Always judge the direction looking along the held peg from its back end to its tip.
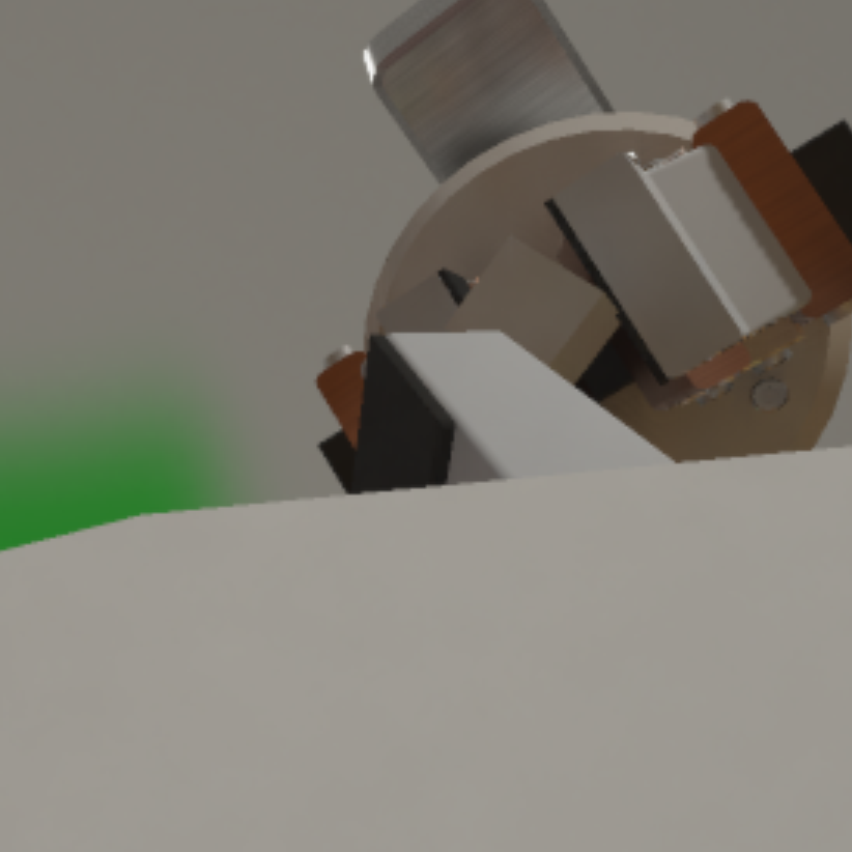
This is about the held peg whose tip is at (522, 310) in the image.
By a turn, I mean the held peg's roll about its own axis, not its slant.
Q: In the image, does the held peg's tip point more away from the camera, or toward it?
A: toward
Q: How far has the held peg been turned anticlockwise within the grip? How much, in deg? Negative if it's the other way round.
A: -24
